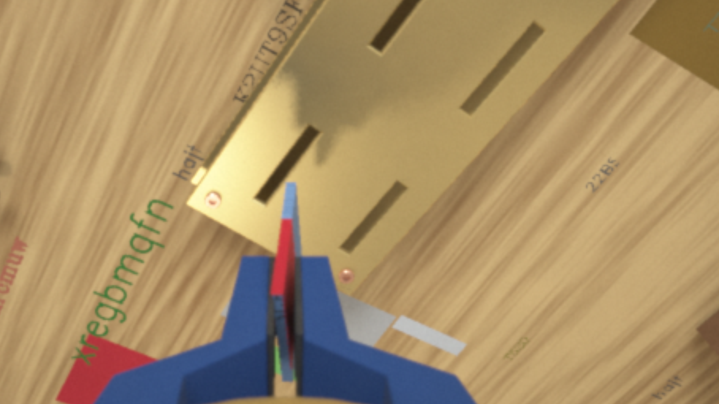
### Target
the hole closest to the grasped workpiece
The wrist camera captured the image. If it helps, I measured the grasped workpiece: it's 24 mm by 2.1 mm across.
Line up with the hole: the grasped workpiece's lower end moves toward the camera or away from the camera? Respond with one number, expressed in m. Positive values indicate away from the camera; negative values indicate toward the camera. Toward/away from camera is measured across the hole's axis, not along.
0.000
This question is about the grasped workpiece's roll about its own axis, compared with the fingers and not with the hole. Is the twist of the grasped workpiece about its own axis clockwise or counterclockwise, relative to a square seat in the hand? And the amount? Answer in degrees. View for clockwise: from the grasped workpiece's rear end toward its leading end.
4° counterclockwise
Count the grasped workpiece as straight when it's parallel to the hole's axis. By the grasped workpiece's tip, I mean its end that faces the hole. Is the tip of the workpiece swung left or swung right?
It's swung right.
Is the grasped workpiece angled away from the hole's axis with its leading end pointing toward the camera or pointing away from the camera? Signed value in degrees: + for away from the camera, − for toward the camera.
-8
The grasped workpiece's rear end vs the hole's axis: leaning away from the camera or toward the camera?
away
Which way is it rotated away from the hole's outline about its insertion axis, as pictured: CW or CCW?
CCW
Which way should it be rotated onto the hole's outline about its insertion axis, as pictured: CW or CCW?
CW
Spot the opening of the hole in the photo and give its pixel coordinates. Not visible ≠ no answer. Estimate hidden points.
[286, 167]
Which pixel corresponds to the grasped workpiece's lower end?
[295, 225]
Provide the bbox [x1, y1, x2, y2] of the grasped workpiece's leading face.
[286, 181, 303, 265]
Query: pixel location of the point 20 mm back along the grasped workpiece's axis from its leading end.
[287, 292]
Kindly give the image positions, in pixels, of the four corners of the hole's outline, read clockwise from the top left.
[308, 125], [321, 133], [265, 206], [253, 199]
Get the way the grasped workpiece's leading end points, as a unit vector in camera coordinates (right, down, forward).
[0.08, -0.59, 0.80]
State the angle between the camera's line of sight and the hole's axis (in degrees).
26
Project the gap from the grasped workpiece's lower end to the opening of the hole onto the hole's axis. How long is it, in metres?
0.028 m
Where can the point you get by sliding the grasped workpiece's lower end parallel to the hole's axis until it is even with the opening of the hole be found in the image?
[293, 168]
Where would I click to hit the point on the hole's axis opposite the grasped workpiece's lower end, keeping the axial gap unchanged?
[286, 224]
